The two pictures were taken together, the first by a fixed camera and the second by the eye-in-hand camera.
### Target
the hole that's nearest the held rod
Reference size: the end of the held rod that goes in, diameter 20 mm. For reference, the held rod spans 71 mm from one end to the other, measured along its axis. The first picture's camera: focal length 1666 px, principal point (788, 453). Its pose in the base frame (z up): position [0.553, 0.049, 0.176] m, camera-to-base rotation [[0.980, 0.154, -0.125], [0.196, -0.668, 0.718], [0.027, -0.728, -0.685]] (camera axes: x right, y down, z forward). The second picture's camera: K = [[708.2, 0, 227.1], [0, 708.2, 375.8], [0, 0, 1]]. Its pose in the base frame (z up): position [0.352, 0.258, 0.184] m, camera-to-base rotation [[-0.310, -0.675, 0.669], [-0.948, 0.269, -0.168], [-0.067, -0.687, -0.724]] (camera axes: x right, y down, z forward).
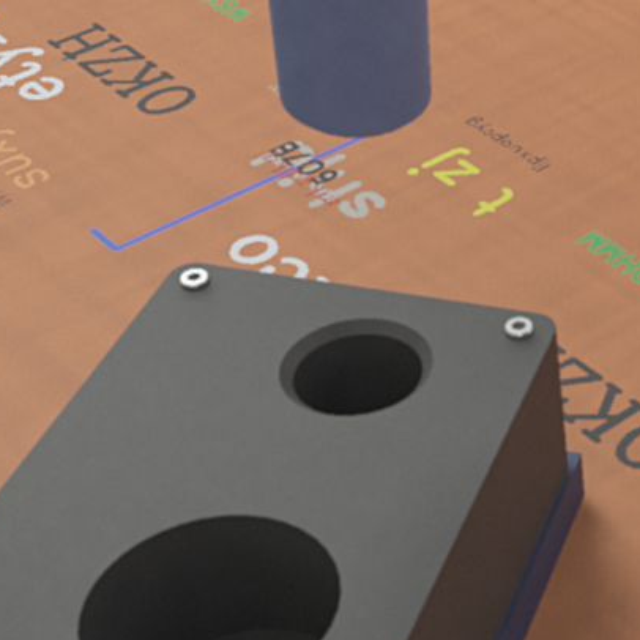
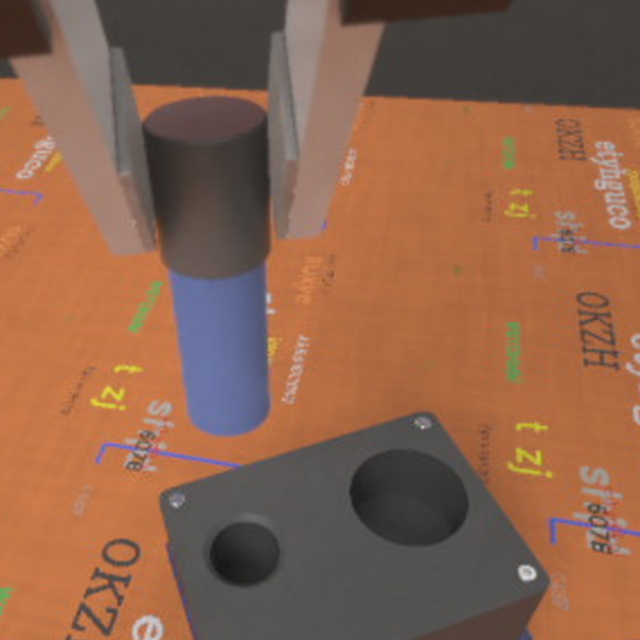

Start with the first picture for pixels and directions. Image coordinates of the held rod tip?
(356, 98)

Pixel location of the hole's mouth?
(356, 365)

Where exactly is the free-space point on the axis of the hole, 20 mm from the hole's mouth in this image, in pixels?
(336, 263)

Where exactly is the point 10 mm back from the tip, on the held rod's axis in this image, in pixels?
(351, 34)

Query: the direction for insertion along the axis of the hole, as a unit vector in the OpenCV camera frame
[-0.03, 0.73, 0.69]

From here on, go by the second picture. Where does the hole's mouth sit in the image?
(244, 548)

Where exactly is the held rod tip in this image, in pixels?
(228, 410)

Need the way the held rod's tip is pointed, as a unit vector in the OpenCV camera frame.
[0.06, 0.76, 0.64]

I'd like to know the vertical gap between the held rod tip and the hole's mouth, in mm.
50 mm

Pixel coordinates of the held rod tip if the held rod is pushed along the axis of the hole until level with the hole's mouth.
(240, 522)

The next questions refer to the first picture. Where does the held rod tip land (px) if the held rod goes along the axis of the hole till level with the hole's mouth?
(405, 380)

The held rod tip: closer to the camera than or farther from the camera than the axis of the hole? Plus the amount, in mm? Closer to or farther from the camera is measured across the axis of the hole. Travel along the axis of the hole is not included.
closer, 5 mm

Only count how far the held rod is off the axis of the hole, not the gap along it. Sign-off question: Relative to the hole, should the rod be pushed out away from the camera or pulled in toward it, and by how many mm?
Out away from the camera, 5 mm

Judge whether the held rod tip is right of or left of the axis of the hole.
right

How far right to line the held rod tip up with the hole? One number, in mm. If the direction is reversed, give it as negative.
-7

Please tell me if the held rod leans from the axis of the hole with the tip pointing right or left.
left

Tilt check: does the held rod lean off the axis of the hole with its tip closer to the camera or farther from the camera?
farther
